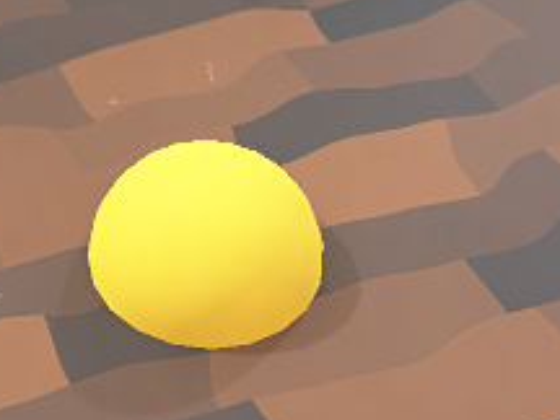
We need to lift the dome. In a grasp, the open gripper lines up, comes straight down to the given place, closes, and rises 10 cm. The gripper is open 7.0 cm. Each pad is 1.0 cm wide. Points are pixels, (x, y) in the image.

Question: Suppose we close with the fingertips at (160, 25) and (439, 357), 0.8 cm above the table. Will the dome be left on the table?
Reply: Yes.
